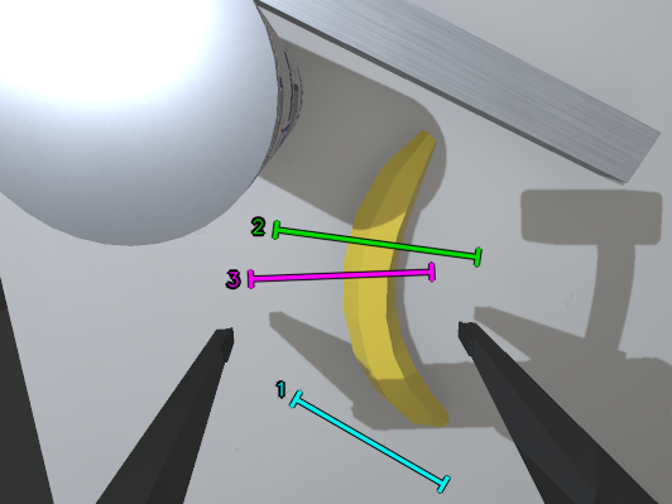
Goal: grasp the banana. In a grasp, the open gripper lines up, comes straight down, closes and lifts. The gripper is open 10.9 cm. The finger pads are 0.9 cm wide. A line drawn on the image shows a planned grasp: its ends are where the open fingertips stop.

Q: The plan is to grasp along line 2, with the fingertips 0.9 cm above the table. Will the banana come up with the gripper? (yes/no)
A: yes
